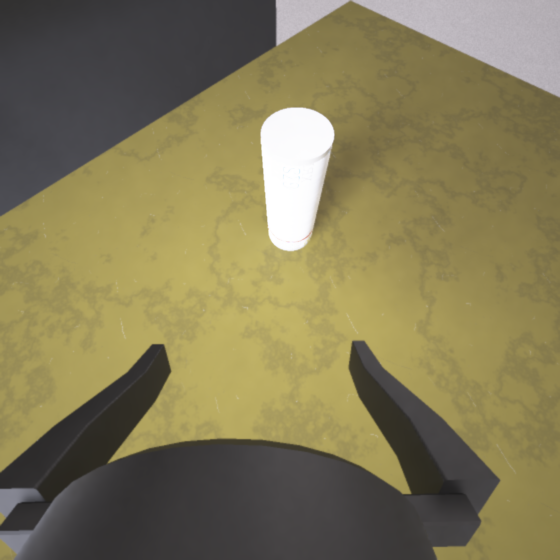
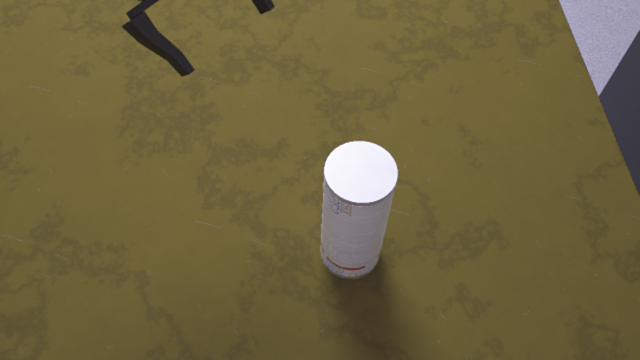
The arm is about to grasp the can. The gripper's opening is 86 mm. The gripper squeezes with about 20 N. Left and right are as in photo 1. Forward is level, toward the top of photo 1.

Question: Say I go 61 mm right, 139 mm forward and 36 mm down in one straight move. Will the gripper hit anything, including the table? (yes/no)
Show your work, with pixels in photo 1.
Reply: Path of the gripper's tip: (259, 356) to (342, 179)
Height above the table: 142 mm to 106 mm
After 142 mm, a finger hits the can at (283, 178).
Answer: yes
